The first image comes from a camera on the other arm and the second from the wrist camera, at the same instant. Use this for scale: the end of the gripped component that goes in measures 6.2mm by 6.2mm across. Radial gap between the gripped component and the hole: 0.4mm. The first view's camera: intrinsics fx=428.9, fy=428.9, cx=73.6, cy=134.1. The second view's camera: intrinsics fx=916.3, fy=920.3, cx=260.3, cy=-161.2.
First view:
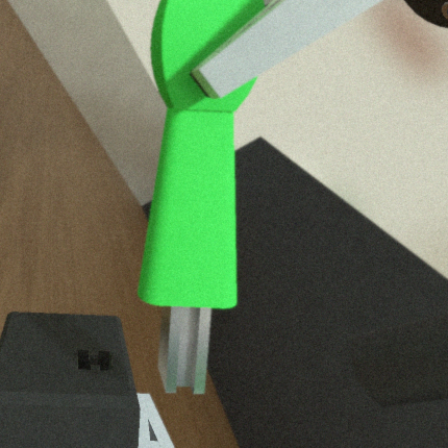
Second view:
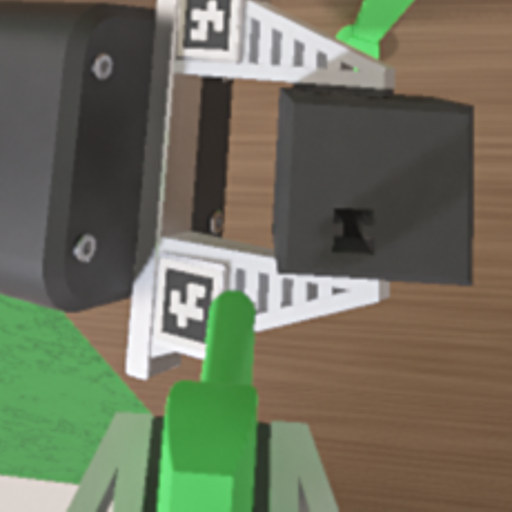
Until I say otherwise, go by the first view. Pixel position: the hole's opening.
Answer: [94, 359]

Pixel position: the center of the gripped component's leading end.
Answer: [180, 380]

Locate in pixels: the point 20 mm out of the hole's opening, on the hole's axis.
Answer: [99, 267]

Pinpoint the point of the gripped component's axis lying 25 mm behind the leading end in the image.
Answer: [190, 234]

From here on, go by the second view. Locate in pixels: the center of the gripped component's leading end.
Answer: [235, 321]

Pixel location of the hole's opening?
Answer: [353, 230]

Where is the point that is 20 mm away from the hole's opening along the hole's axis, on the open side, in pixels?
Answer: [368, 256]

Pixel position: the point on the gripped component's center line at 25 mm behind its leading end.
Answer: [226, 374]

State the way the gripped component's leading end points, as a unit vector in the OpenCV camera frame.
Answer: [0.02, 0.23, 0.97]

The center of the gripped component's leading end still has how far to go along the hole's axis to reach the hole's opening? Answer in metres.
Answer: 0.009 m

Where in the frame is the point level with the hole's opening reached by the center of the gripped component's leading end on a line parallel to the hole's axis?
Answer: [236, 306]

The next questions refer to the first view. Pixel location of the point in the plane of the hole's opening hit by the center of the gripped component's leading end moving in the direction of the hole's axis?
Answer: [176, 429]

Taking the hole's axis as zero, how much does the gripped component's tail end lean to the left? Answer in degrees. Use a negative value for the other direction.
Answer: 0

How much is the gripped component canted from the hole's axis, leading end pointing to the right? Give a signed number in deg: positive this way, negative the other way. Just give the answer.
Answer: 0

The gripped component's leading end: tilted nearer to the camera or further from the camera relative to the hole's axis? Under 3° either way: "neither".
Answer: neither

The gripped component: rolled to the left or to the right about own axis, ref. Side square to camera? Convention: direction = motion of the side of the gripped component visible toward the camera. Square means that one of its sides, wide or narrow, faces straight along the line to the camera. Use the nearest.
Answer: right

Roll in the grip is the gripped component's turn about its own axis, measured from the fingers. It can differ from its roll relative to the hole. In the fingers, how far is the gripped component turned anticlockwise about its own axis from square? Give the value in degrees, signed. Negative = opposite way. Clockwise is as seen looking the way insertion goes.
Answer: 0

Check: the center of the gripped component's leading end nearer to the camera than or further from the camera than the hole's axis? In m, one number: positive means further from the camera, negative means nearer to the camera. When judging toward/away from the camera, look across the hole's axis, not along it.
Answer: -0.017

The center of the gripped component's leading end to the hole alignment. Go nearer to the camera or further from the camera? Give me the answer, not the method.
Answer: further

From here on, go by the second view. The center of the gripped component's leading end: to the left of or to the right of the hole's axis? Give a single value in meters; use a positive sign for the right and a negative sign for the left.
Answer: -0.020

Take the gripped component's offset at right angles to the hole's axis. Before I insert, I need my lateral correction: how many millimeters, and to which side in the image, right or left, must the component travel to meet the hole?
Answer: 20 mm, right

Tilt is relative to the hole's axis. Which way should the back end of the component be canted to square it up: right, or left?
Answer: It should be canted right.

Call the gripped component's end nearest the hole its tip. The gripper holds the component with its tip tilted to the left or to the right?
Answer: The tip is tilted to the right.
